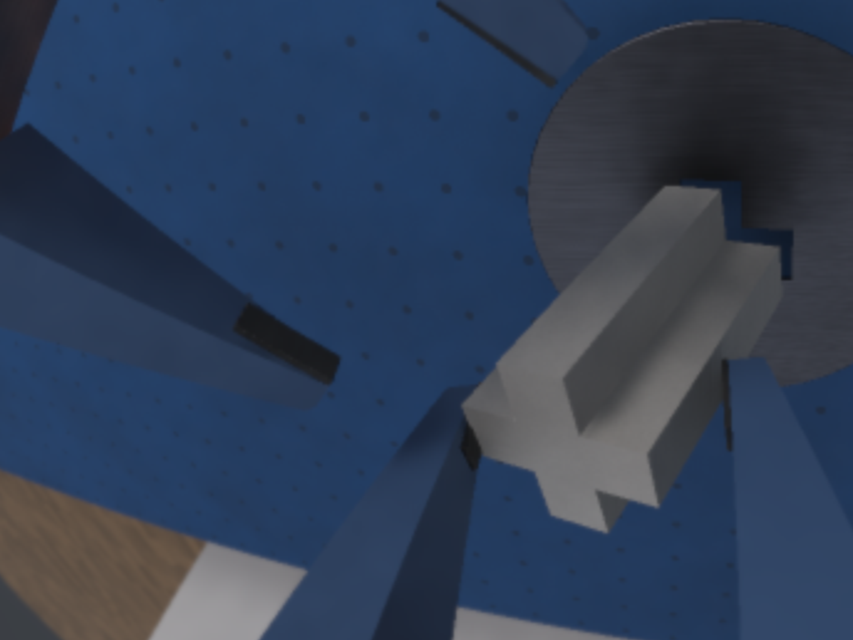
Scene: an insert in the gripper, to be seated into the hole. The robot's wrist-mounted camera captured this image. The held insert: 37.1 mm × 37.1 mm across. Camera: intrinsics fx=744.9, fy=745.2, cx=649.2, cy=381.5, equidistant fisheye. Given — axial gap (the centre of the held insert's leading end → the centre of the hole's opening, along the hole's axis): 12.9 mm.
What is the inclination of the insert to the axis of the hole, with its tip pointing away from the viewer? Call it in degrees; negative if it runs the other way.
-5

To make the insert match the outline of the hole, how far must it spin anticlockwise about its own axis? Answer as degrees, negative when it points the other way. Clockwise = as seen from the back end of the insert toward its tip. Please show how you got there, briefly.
Across its tip, its midline runs from [630, 252] to [780, 272]
Matched to the hole, that would run from [629, 247] to [781, 277]
So it's rolled about 4° anticlockwise
So: -4

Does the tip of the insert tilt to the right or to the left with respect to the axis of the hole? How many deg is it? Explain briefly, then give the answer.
Tip at [702, 261]
50 mm back along its center line: [593, 405]
If it were straight, that would be at [665, 414]
The difference has a component of 73.7 px to the left
At about 5.67 px/mm, that's 73.7 / 5.67 = 13.0 mm
Its back end leans asin(13.0 / 50) = 15° that way, so its tip points to the right
So: right, 15°

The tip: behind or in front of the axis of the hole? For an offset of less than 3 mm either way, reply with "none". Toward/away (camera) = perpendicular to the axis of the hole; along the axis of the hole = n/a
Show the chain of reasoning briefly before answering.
Tip at [702, 261], hole at [712, 252]
Gap along the axis ≈ 12.9 mm
Pushed straight in, it lands at [709, 233]
Its miss has a component of 17.4 px toward the viewer
Scale that way ≈ 3.54 px/mm
Offset = 17.4 / 3.54 = 4.9 mm
So: in front

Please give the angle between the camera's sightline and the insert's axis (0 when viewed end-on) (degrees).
40°

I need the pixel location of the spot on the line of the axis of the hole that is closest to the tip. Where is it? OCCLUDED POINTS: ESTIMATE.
[706, 281]

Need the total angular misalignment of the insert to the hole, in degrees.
16°
